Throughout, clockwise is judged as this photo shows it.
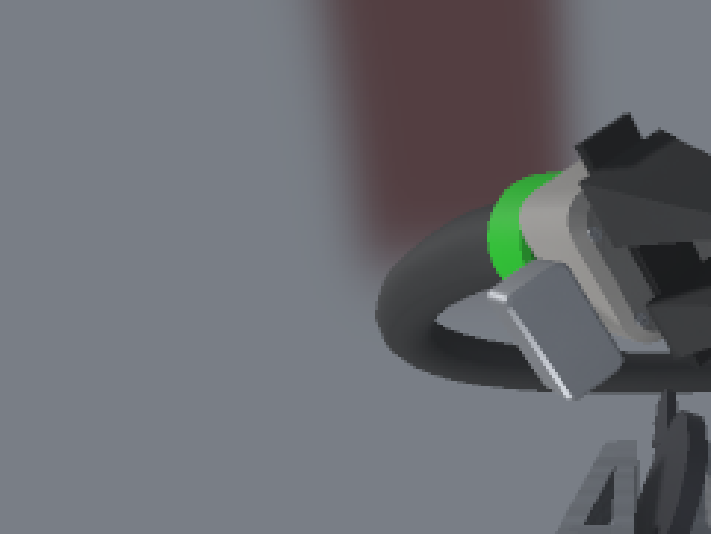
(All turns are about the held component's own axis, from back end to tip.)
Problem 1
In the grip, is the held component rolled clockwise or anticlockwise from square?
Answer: Clockwise
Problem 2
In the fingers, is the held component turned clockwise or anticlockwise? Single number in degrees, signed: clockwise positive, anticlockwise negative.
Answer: +20
